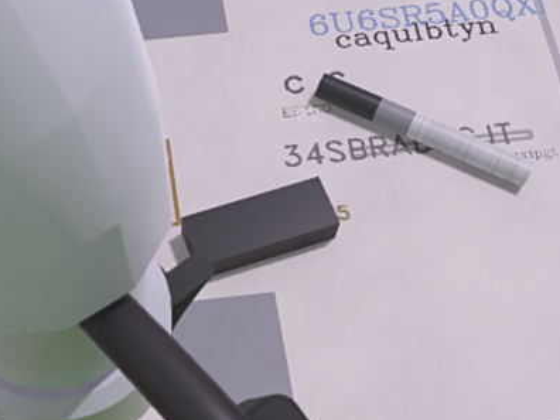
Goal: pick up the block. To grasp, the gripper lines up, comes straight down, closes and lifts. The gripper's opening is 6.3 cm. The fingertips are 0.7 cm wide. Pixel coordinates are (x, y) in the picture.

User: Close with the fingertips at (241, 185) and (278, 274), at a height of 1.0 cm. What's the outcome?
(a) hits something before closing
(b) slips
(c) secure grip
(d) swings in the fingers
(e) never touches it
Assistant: c
